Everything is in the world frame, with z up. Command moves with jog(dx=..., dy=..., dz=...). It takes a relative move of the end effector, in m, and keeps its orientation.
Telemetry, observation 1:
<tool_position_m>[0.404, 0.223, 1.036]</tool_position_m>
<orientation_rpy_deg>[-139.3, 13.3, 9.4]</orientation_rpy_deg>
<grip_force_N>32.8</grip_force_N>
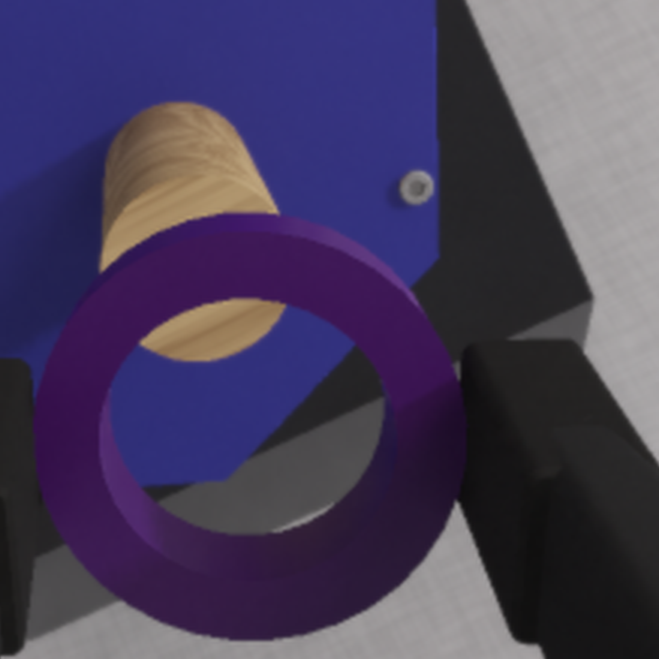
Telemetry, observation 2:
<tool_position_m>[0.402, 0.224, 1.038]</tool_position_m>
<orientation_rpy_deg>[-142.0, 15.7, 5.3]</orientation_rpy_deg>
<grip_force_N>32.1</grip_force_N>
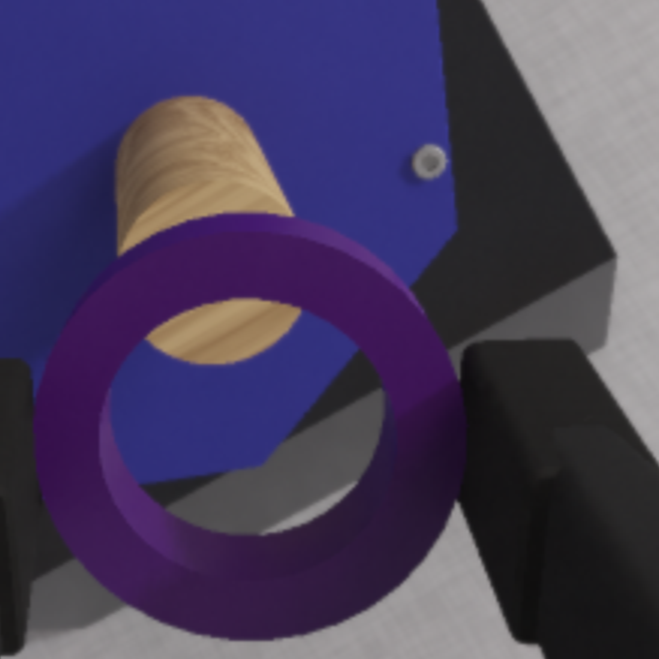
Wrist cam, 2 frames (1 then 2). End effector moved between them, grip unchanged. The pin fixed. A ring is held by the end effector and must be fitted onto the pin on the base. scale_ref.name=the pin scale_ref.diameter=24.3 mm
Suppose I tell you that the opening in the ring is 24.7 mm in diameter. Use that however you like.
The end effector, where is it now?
[0.402, 0.224, 1.038]
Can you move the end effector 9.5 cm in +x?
jog(dx=0.095, dy=0.000, dz=0.000)
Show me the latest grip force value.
32.1 N
